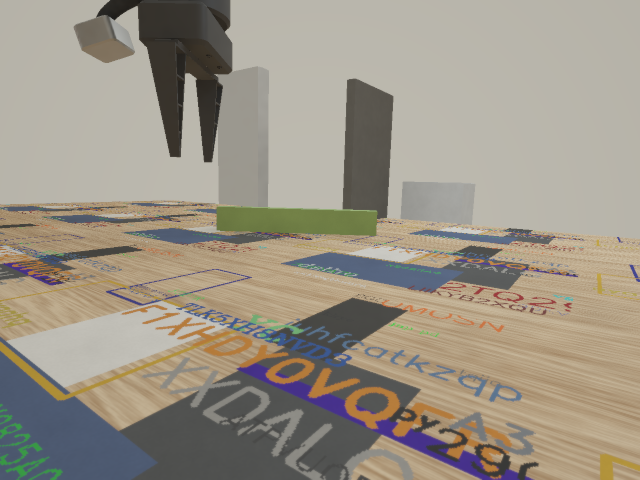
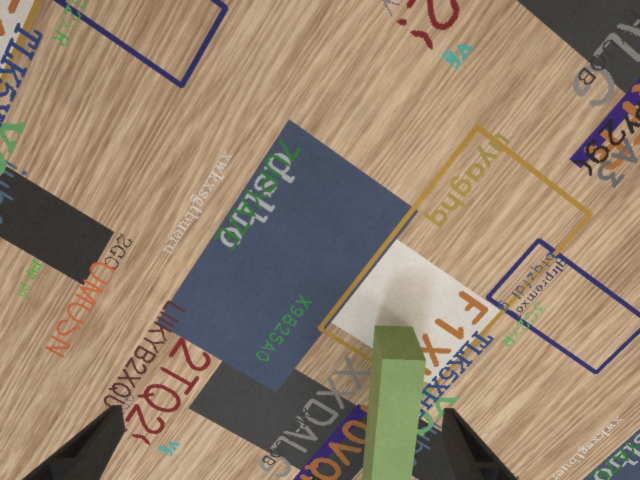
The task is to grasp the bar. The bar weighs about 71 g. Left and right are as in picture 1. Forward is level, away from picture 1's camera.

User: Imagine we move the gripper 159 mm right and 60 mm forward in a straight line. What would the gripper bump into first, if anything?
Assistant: Nothing
